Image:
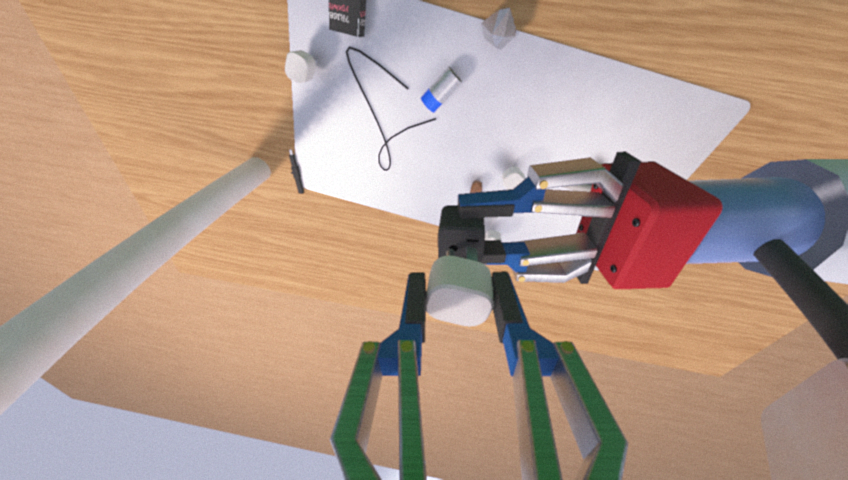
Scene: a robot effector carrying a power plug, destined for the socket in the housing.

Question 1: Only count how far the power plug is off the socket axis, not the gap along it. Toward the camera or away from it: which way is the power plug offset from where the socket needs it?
Away

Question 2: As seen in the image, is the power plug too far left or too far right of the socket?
Too far left

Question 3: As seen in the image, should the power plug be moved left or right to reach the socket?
Right

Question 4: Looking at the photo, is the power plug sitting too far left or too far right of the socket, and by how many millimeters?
Too far left, 2 mm

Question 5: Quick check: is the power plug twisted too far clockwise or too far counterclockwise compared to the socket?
clockwise

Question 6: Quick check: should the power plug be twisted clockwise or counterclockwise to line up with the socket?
counterclockwise

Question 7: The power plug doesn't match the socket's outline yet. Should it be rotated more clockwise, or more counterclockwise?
It should be rotated more counterclockwise.
